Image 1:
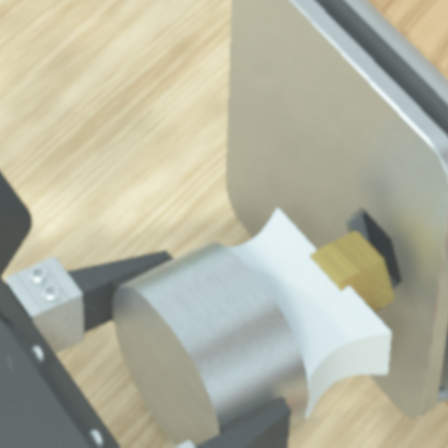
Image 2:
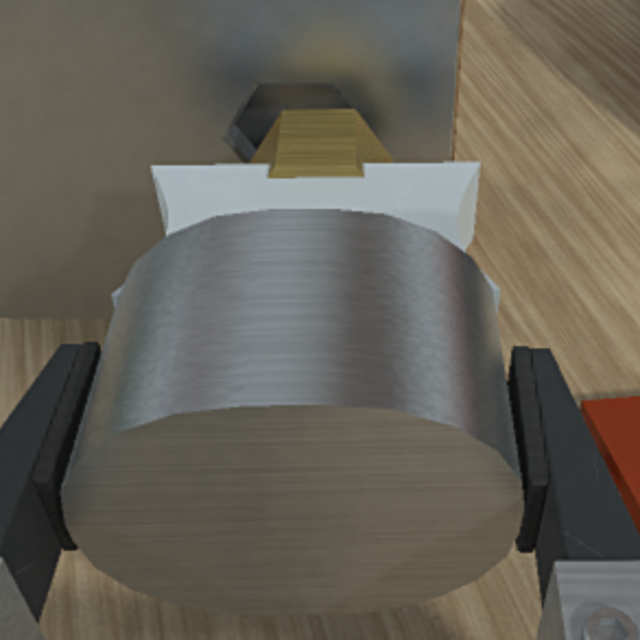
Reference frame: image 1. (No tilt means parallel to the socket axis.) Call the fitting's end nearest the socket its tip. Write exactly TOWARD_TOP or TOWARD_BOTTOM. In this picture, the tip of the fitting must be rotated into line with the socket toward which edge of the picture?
TOWARD_BOTTOM
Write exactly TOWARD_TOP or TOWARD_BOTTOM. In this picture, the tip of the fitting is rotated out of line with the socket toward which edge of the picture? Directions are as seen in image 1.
TOWARD_TOP
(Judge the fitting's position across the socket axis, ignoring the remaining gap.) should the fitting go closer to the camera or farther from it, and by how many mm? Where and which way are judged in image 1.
farther from the camera, 3 mm
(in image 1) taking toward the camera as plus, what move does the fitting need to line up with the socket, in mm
-3 mm
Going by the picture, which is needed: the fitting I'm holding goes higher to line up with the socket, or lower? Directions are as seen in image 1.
higher
